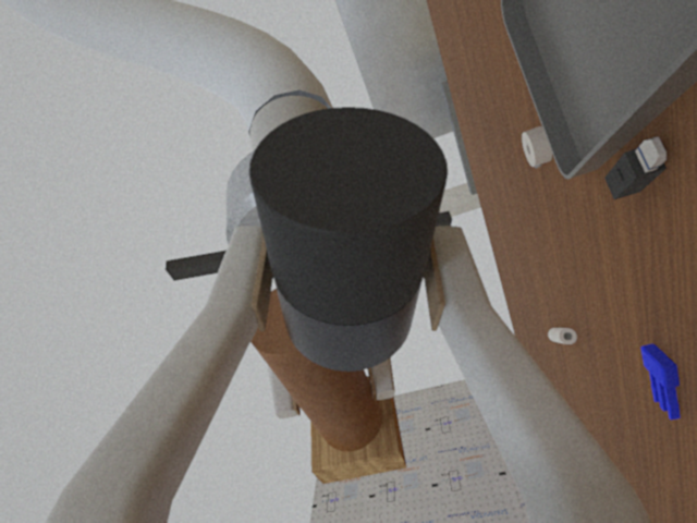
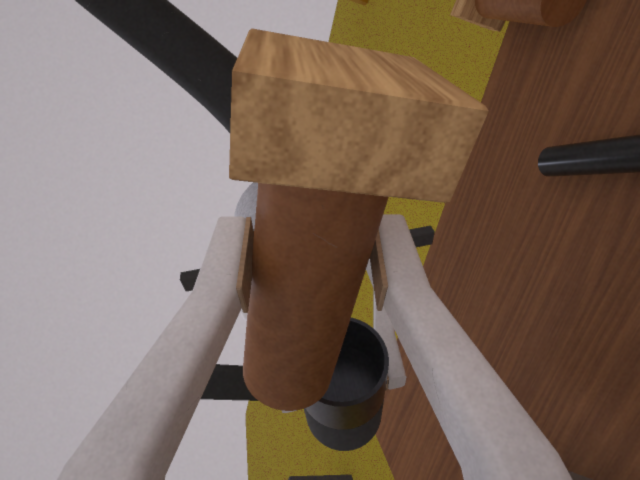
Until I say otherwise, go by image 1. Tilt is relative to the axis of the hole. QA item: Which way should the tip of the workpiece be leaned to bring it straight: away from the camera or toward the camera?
The tip should be leaned 10° toward the camera.
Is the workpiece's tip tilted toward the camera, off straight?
No.
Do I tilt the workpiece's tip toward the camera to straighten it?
Yes.
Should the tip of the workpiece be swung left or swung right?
It should be swung right.
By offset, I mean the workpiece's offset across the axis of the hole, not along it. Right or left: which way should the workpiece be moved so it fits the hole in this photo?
right
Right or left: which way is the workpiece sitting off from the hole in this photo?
left
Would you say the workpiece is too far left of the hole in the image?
Yes
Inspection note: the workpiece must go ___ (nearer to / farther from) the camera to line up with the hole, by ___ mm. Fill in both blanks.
Nearer to, 8.9 mm
